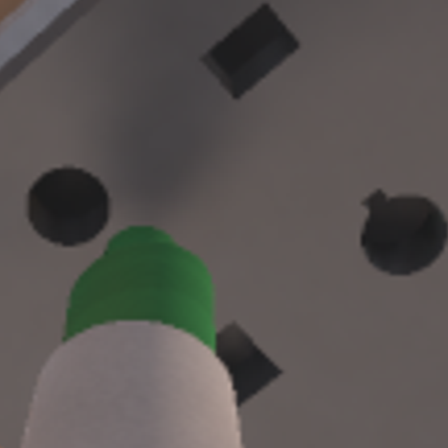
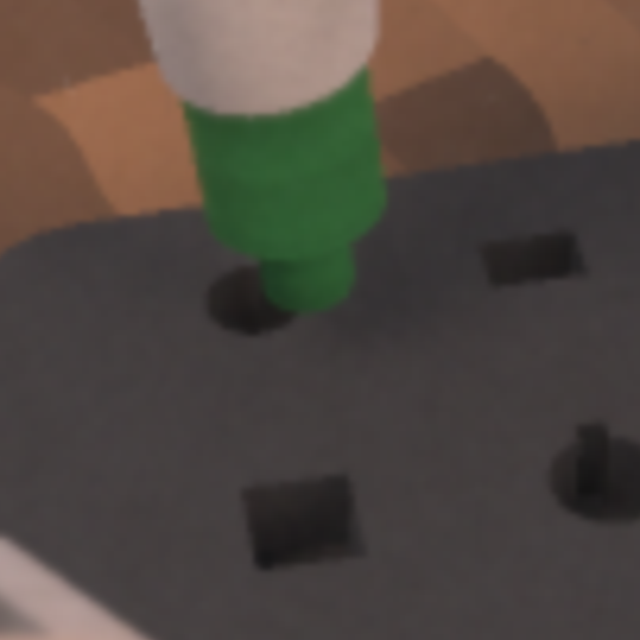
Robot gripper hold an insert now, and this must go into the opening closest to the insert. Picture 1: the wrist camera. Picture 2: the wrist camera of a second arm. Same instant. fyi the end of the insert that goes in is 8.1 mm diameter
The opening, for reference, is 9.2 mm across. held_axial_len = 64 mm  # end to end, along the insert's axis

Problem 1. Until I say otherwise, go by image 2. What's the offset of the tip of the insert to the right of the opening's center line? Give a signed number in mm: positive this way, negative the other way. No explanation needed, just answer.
5

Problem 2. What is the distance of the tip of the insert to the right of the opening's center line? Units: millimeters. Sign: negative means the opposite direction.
5
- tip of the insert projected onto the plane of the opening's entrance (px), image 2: (311, 346)
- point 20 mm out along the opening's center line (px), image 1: (64, 281)
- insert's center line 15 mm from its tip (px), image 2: (287, 157)
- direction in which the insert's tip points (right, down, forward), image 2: [0.24, 0.65, 0.72]

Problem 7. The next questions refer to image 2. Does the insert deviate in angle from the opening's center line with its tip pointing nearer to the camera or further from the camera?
further

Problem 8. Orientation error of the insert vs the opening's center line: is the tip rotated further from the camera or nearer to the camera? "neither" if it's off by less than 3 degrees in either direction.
neither

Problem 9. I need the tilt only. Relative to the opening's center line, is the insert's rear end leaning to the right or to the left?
left

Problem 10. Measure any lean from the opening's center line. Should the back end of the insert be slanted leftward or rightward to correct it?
It should be slanted rightward.
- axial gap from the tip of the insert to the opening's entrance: 8 mm
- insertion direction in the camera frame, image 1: [-0.05, -0.50, 0.86]
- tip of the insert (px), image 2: (308, 280)
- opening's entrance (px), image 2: (254, 299)
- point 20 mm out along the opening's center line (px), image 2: (242, 134)

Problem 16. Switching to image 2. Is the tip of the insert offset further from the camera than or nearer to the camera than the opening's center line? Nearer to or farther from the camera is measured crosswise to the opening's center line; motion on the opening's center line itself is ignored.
nearer

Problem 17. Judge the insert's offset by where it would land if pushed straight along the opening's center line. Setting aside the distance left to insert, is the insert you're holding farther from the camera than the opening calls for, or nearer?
Nearer
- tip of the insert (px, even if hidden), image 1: (142, 258)
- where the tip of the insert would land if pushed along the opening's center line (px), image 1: (140, 228)
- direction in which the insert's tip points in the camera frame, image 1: [0.00, -0.57, 0.82]
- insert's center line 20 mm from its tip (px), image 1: (137, 358)
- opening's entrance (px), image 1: (68, 207)
